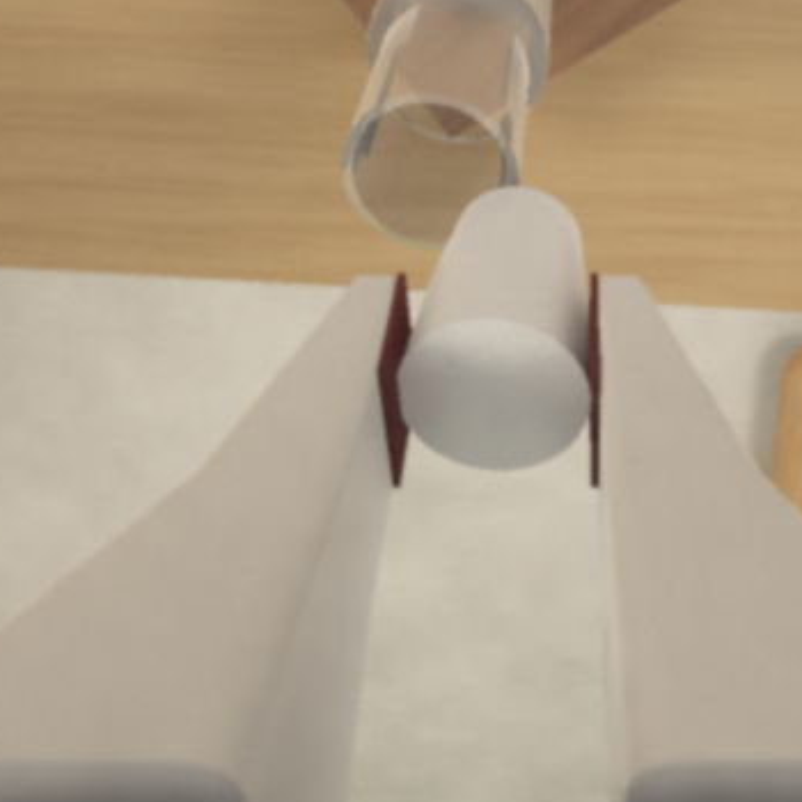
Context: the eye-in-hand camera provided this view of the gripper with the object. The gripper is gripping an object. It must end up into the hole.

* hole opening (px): (430, 175)
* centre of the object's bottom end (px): (518, 242)
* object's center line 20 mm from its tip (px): (505, 321)
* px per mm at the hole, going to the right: 7.1
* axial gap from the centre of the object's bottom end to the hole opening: 3.8 mm
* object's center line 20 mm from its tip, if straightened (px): (511, 324)
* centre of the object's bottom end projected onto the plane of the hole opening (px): (519, 228)
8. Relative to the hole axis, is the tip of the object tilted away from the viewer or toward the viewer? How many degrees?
1 degree away
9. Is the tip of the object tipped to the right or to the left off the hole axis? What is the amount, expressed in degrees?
2 degrees right
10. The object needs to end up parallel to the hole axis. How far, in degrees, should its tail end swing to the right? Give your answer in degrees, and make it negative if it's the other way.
2
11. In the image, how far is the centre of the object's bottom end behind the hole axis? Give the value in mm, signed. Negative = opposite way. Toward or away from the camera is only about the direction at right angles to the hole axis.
6.3
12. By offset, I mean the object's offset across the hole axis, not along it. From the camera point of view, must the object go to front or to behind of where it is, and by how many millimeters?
To front, 6.3 mm
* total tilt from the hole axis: 2 degrees
